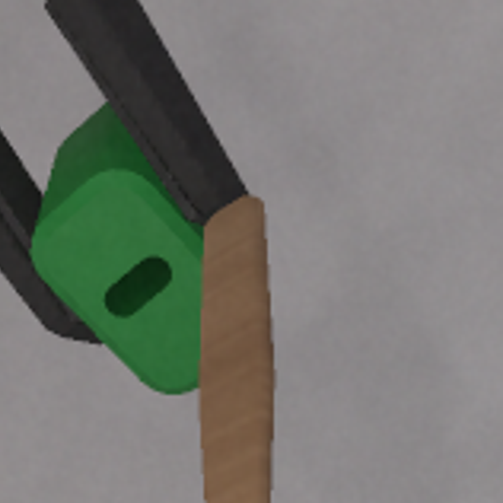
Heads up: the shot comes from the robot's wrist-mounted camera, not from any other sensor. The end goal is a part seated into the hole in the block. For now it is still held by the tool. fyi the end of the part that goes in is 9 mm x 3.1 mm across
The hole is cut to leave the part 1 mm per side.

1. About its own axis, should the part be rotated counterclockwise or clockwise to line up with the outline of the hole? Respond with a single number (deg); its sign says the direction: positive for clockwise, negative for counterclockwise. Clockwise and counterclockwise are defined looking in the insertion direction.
-9

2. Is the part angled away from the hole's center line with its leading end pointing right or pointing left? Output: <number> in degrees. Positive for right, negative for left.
0

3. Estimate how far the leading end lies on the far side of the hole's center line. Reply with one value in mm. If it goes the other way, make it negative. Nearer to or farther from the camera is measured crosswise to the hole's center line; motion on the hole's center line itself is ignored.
-12.1

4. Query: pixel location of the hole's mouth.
(137, 287)

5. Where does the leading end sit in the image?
(234, 209)

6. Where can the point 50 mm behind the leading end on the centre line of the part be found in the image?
(236, 355)

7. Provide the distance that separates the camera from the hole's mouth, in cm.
24.5 cm

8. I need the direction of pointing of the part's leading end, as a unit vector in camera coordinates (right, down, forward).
[-0.02, -0.53, 0.84]

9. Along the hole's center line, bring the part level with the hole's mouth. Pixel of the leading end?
(234, 208)

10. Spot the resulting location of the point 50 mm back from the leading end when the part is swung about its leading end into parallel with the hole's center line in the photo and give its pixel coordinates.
(236, 355)

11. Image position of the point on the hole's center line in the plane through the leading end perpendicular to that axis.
(137, 288)

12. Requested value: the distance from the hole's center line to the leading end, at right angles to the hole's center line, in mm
17.4 mm

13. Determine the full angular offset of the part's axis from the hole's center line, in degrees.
0 degrees
